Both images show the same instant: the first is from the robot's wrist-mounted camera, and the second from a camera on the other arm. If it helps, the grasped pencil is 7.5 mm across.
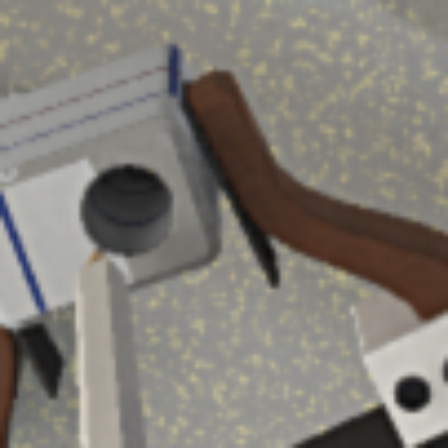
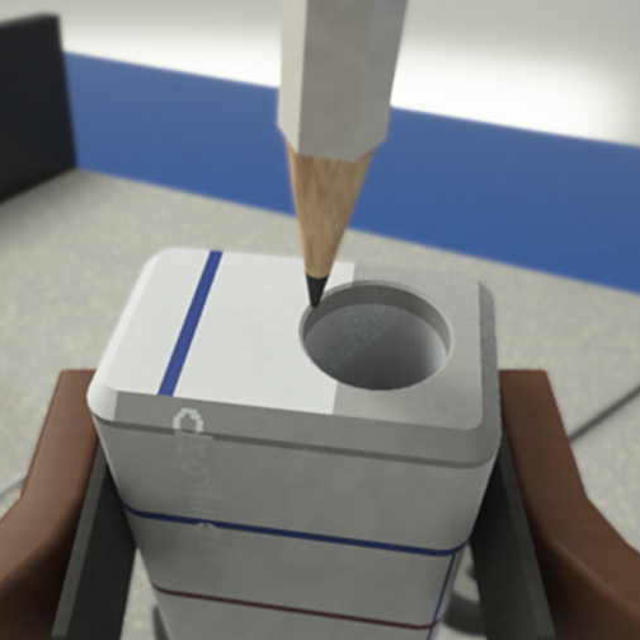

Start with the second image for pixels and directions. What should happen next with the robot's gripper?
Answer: Tilt the grasped pencil's rear end 4° left, pivoting on its leading end. Move the grasped pencil 5.6 mm right and 2.2 mm to the far side. Then slide it straight in.
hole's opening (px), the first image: (128, 211)
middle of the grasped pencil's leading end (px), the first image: (97, 249)
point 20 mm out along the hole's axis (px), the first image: (124, 252)
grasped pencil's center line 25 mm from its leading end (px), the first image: (102, 303)
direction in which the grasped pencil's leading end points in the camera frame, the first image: [-0.01, -0.46, 0.89]
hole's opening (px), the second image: (376, 331)
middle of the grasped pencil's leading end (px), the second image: (314, 304)
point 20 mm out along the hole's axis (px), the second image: (395, 135)
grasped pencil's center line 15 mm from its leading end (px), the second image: (329, 152)
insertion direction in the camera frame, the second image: [0.00, 0.69, 0.72]
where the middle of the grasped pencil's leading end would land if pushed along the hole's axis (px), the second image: (313, 344)
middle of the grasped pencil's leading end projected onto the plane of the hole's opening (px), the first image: (99, 239)
